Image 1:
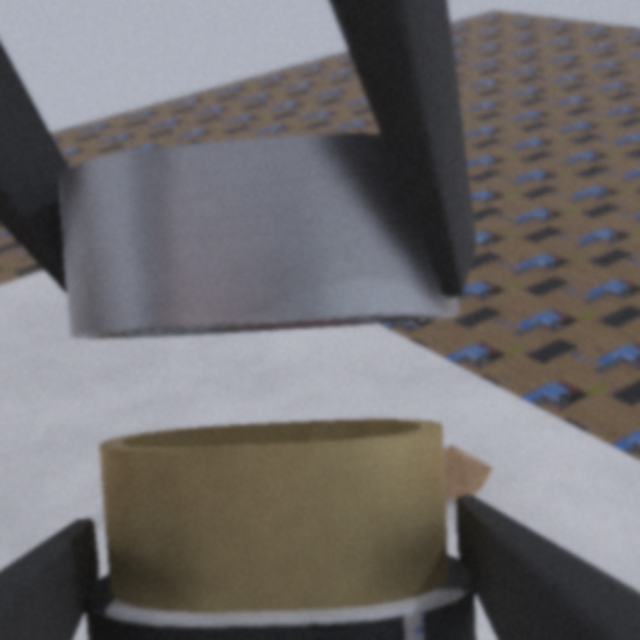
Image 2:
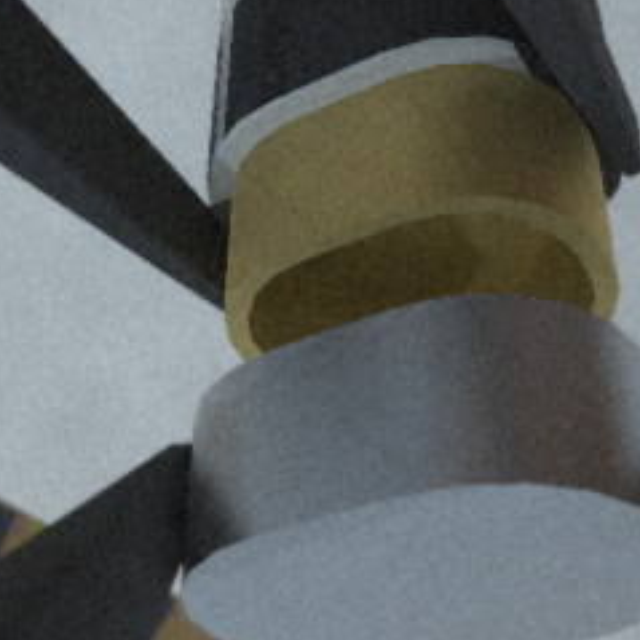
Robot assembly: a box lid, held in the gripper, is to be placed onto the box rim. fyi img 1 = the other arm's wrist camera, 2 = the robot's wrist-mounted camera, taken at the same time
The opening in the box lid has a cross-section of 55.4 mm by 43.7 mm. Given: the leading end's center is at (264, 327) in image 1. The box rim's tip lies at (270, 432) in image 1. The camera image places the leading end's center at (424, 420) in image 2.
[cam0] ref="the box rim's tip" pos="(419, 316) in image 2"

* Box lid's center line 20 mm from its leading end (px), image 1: (257, 199)
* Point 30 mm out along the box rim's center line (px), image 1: (260, 241)
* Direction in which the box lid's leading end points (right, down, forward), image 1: [0.06, 0.99, 0.09]
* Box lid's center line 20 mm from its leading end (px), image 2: (431, 564)
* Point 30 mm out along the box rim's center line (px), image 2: (428, 514)
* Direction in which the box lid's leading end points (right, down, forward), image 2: [-0.01, -0.82, 0.57]
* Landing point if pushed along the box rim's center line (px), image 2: (419, 316)
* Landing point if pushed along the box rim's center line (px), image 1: (270, 432)
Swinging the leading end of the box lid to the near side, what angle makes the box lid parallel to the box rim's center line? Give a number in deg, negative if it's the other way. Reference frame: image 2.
0
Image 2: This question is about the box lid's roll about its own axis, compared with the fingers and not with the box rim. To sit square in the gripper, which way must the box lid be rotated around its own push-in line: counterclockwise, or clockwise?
It must be rotated clockwise, by 24 degrees.
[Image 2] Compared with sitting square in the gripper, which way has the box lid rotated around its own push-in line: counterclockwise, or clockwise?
It has rotated counterclockwise, by 24 degrees.
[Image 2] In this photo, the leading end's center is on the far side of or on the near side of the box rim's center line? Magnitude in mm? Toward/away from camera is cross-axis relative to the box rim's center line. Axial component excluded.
0.0 mm
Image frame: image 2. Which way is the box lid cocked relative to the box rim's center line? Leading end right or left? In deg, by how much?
0°
